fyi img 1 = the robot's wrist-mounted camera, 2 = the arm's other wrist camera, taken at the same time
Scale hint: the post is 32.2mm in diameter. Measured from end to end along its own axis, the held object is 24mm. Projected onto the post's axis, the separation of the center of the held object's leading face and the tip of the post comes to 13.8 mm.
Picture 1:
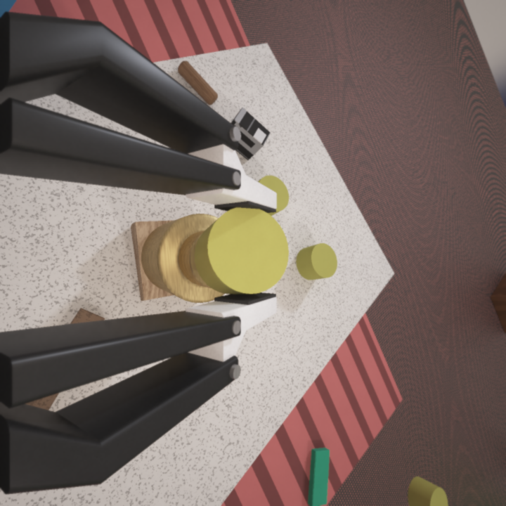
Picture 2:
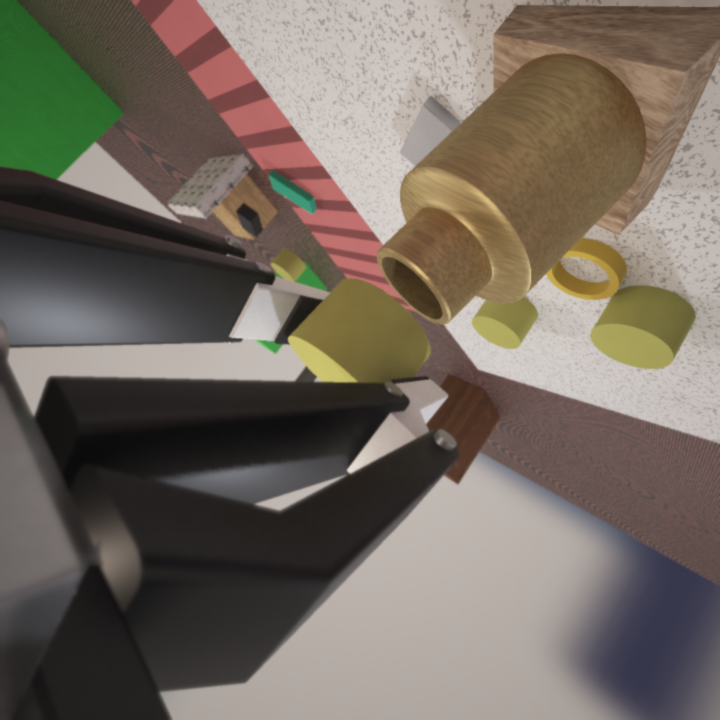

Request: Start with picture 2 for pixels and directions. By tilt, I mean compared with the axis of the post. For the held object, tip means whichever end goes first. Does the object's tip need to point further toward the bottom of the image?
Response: Yes
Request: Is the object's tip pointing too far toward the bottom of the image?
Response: No
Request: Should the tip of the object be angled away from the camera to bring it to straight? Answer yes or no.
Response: no
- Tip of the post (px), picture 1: (219, 258)
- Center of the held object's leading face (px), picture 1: (231, 257)
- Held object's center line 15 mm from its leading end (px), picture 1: (242, 252)
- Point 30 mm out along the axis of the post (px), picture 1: (247, 260)
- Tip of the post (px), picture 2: (411, 289)
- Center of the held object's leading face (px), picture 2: (383, 321)
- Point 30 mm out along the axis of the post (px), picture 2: (344, 354)
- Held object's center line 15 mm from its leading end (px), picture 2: (353, 356)
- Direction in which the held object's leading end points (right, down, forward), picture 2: [0.63, -0.73, 0.27]
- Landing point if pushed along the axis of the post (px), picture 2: (413, 291)
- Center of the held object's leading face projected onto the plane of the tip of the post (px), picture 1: (219, 256)
